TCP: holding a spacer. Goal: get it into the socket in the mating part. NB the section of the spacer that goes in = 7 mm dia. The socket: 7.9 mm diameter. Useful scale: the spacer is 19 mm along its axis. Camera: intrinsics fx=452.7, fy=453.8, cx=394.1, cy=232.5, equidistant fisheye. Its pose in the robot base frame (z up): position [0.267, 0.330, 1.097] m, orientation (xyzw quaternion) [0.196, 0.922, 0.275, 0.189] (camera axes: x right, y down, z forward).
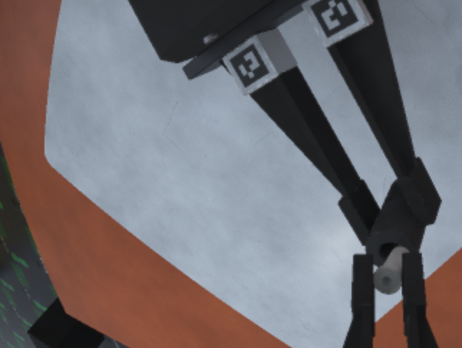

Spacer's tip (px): [400, 255]
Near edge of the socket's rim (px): [393, 244]
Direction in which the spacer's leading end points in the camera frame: [0.25, -0.38, 0.89]
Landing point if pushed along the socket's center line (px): [401, 254]

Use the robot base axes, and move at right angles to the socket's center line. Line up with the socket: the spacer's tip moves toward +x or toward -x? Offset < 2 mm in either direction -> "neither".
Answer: +x

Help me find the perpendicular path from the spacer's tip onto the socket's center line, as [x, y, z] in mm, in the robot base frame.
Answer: [3.2, -1.9, 0.1]

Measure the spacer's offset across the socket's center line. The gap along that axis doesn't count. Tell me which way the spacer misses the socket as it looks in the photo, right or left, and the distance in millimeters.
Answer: Right, 3.7 millimeters

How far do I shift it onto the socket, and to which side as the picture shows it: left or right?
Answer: 3.7 mm to the left

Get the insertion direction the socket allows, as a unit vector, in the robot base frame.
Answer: [0.04, 0.00, -1.00]

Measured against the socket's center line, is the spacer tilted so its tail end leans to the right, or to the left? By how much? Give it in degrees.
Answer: Left, 5 degrees

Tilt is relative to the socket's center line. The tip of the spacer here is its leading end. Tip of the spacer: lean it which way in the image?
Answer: Left

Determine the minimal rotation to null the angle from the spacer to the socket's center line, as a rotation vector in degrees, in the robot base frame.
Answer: [-12, 3, 0]

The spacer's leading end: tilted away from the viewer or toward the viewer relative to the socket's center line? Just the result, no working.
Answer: Away

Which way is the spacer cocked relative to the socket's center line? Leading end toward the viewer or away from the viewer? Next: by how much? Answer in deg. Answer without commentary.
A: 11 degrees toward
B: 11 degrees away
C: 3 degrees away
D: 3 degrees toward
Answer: B
